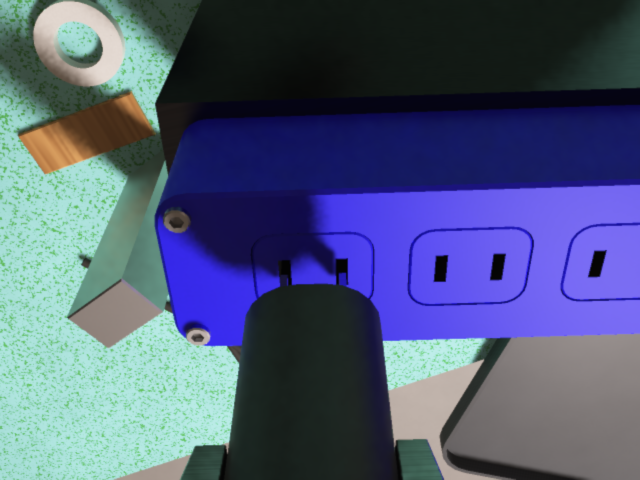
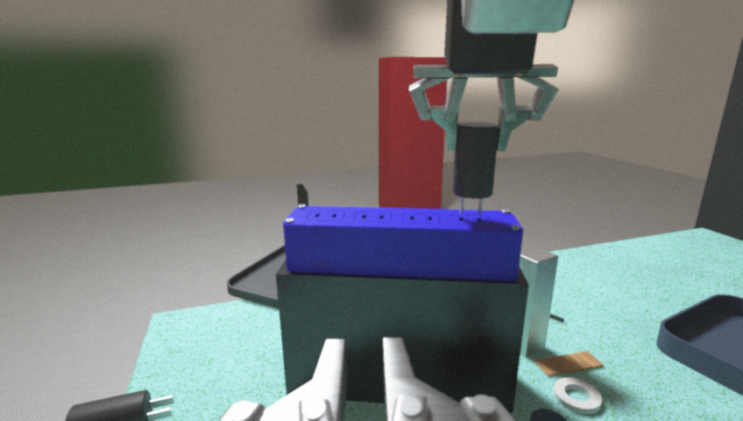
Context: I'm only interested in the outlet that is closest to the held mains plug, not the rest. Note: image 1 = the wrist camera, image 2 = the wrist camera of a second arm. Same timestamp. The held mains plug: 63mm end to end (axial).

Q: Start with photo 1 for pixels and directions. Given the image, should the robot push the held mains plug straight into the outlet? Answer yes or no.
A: Yes. It's lined up and straight, so guide it straight in.
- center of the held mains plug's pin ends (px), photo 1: (313, 284)
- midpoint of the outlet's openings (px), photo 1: (313, 272)
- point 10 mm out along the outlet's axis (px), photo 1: (313, 302)
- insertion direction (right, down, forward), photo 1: [-0.01, -0.57, 0.82]
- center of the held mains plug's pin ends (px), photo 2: (470, 214)
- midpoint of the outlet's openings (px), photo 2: (470, 219)
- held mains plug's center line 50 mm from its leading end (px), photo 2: (475, 144)
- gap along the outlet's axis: 3.4 mm
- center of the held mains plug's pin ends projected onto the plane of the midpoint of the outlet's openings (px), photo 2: (470, 219)
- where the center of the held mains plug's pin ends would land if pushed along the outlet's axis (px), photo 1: (313, 274)
